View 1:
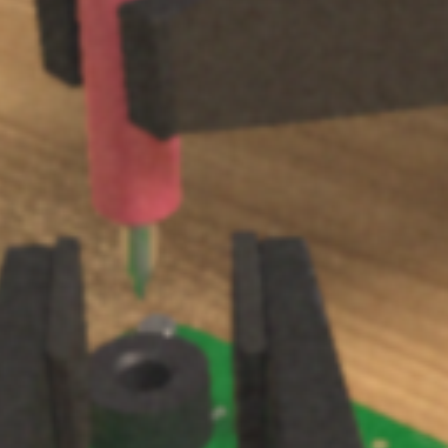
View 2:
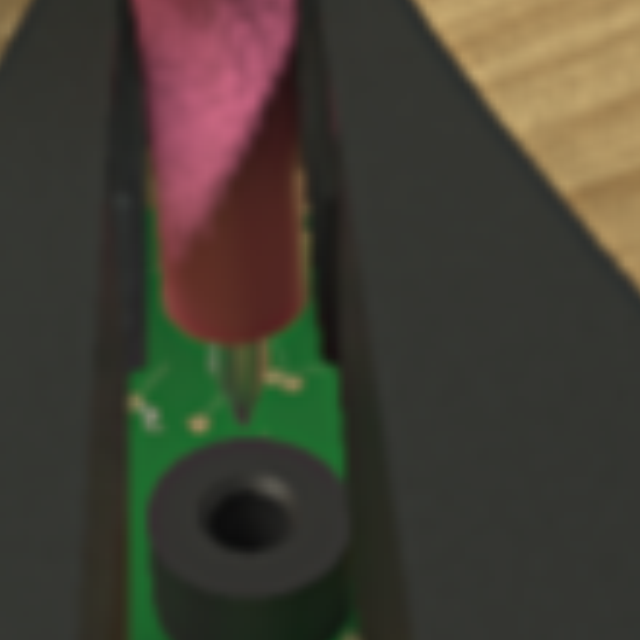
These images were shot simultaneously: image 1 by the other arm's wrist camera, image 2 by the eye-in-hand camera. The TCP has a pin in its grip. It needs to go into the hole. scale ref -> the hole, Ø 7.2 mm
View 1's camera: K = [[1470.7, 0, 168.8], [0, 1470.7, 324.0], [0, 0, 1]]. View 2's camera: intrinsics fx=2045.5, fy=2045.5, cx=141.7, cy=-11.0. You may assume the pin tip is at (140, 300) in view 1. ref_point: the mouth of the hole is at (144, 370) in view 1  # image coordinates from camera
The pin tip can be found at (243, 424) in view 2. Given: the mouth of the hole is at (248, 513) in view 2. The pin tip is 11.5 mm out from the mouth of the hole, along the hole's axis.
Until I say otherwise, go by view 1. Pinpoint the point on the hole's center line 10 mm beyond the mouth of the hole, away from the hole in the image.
(137, 311)

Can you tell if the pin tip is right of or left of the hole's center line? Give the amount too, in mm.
right, 1 mm

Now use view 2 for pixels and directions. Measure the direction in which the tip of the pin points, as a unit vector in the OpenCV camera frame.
[0.08, 0.80, 0.60]

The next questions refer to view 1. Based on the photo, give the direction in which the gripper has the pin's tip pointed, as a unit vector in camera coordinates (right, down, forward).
[0.02, 0.82, 0.58]

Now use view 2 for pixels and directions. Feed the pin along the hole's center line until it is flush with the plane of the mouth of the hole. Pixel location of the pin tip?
(247, 518)

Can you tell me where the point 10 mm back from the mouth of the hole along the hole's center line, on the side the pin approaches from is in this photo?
(245, 432)

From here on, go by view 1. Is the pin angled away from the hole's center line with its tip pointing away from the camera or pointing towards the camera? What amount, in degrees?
0°

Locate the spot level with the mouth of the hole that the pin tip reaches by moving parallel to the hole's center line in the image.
(147, 369)

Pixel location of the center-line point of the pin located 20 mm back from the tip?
(135, 168)

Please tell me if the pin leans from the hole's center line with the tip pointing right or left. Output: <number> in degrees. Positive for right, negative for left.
-3

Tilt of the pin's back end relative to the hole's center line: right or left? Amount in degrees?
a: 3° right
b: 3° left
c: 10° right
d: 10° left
a

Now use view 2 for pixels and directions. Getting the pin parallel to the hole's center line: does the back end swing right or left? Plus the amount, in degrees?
right, 1°
